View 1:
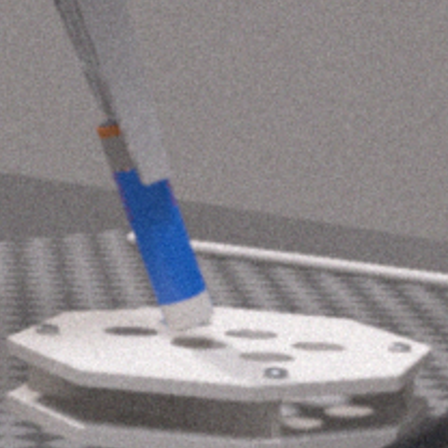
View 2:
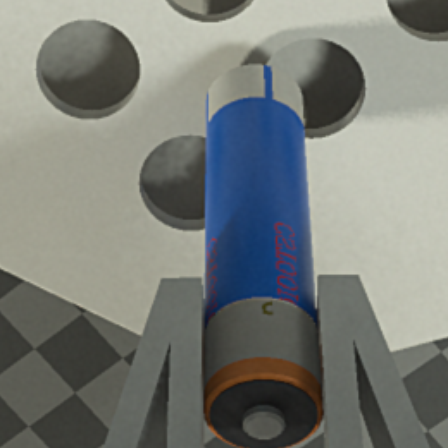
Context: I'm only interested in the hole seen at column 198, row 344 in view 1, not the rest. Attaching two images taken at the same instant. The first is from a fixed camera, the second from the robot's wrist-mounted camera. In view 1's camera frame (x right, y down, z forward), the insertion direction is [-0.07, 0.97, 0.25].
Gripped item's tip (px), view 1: (191, 322)
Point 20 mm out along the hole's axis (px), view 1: (201, 246)
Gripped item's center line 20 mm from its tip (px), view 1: (159, 231)
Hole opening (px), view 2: (312, 89)
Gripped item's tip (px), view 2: (254, 99)
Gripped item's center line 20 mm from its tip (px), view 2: (257, 226)
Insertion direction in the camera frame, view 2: [0.07, -0.30, 0.95]
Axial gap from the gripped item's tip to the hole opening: 3 mm
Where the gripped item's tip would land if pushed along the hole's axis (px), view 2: (253, 90)
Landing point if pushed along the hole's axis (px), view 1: (191, 338)

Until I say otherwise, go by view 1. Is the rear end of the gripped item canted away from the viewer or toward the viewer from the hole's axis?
Toward

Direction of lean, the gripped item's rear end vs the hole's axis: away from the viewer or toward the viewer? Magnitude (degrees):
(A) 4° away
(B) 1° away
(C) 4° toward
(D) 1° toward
C

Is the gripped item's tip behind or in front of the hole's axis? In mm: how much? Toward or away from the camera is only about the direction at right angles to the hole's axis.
6 mm behind

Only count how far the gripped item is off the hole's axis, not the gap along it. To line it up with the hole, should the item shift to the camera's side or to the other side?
the camera's side

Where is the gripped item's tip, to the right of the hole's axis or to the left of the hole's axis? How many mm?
1 mm left

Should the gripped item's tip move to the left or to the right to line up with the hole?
Right

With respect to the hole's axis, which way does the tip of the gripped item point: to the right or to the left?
Right

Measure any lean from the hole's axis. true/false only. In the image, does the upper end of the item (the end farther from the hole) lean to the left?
true
